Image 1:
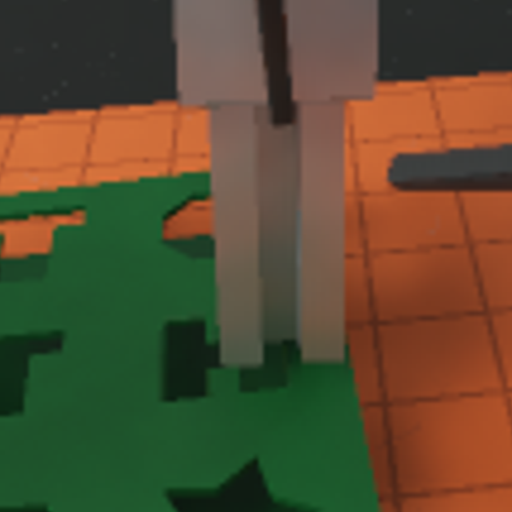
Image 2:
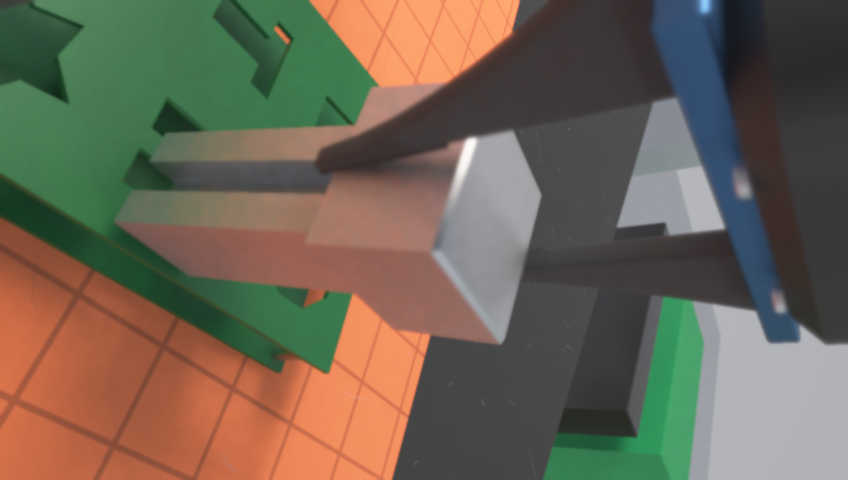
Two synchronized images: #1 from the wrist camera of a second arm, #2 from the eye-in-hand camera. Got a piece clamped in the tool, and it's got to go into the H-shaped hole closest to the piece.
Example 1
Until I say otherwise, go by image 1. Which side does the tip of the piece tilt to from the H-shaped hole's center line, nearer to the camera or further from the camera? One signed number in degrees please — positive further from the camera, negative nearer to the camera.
-8
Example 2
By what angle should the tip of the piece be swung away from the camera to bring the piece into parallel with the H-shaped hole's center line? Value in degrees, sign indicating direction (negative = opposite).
8
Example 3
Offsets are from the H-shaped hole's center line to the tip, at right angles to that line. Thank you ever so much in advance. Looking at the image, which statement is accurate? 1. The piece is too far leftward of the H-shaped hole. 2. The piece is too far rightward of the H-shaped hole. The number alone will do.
2
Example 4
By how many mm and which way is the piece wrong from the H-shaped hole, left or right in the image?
14 mm right
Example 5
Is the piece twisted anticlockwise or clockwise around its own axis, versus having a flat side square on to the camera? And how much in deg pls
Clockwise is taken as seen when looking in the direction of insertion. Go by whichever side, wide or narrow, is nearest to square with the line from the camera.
Anticlockwise, 3°
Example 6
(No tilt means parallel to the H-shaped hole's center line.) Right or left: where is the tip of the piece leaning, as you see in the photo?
left
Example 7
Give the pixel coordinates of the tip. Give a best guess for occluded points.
(278, 330)
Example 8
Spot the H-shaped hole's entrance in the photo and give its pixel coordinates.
(223, 351)
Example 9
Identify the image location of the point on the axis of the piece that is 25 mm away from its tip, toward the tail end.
(276, 237)
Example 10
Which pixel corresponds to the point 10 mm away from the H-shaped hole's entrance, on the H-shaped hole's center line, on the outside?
(217, 320)
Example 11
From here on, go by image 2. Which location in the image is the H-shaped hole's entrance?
(187, 170)
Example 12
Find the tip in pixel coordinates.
(177, 206)
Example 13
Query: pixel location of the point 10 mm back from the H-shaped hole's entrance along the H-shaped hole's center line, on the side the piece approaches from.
(210, 164)
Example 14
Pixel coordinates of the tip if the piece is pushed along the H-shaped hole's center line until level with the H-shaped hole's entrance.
(165, 208)
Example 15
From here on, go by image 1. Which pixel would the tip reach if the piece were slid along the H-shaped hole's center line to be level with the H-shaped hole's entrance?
(280, 346)
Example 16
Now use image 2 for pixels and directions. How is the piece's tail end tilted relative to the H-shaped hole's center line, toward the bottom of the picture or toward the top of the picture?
Down
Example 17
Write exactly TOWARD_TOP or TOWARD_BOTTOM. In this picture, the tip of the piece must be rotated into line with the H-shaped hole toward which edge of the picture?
TOWARD_BOTTOM
